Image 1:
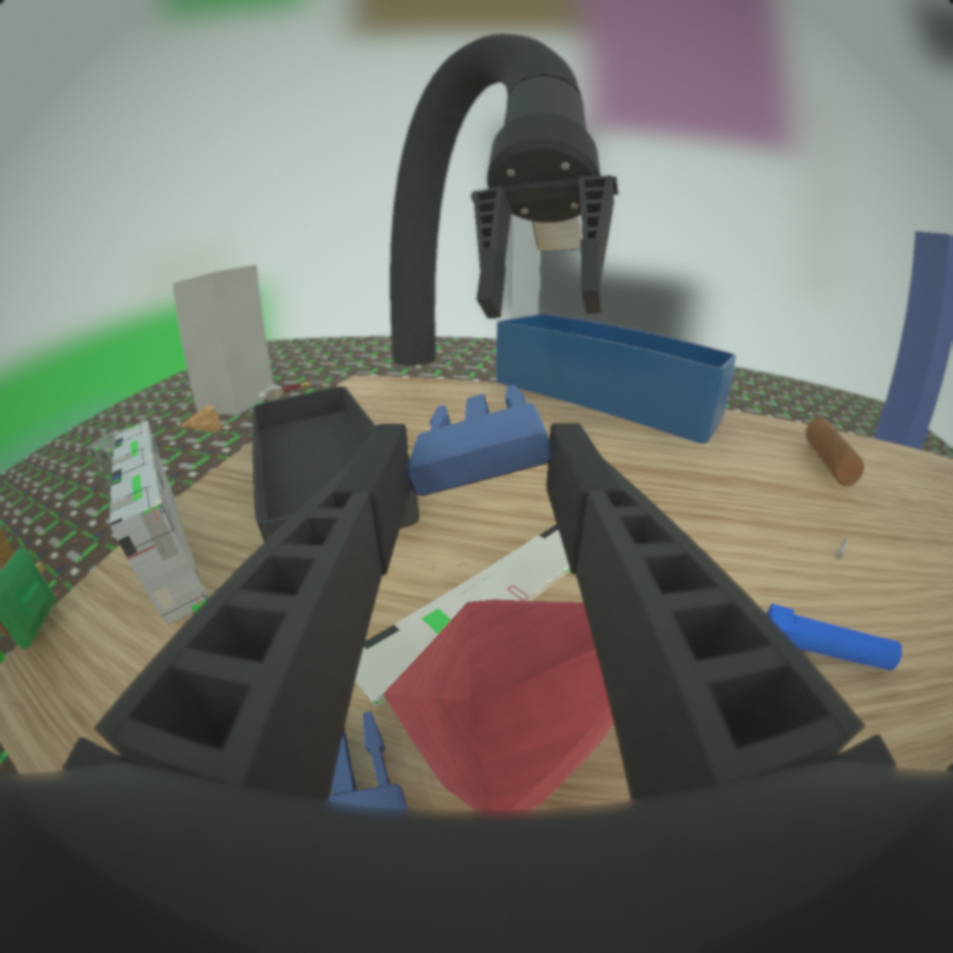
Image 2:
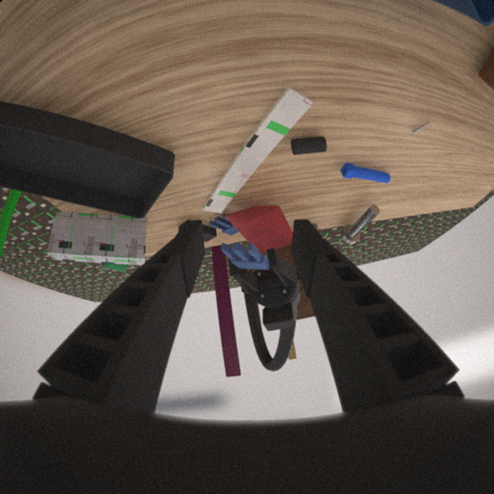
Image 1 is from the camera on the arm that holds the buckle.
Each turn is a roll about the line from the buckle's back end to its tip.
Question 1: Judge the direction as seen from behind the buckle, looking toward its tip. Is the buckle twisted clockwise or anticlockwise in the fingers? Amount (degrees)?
Anticlockwise, 16.1°
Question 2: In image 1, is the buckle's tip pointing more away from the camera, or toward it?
Away
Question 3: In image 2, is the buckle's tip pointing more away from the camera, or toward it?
Toward
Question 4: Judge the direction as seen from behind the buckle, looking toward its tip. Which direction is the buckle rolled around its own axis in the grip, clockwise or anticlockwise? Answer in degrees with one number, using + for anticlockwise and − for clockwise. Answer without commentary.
16.1
